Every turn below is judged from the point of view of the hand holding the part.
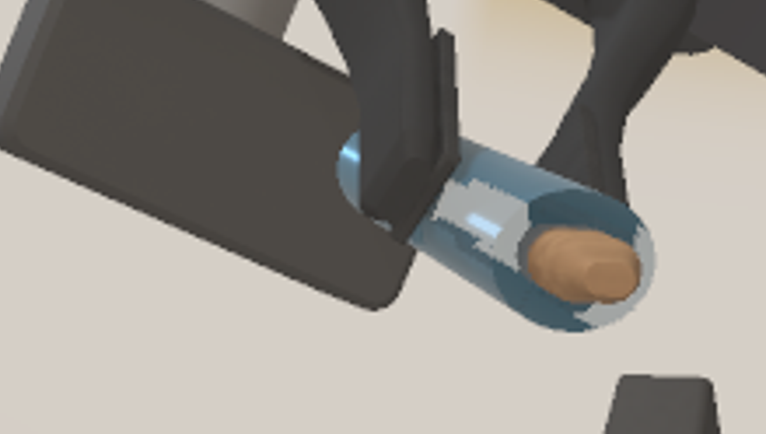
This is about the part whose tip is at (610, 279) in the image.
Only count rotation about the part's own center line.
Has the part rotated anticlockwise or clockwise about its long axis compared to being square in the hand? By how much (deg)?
clockwise, 21 degrees

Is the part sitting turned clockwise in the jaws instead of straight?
yes
